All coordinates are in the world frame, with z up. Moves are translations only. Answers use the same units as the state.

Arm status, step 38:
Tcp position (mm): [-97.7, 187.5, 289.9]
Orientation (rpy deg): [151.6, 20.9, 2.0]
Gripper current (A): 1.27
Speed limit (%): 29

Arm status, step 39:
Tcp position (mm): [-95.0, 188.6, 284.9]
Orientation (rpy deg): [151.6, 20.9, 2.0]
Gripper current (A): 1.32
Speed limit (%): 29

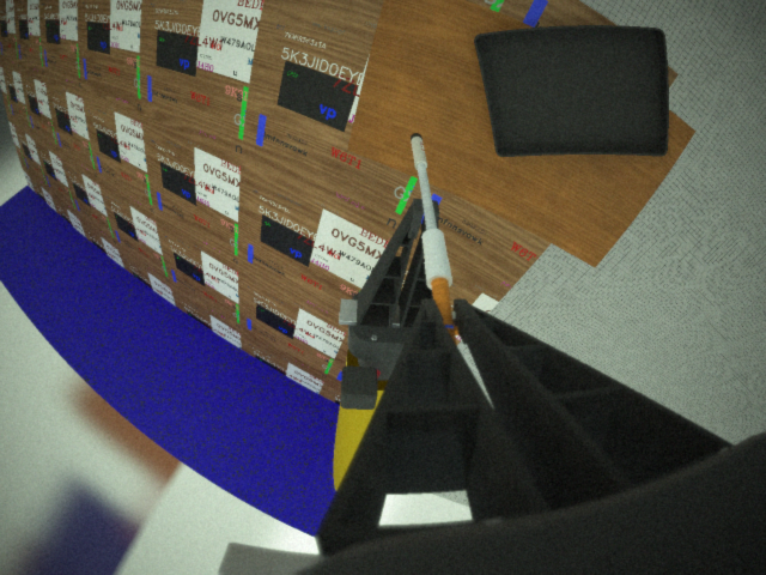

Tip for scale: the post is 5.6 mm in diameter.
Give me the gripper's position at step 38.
[-97.7, 187.5, 289.9]
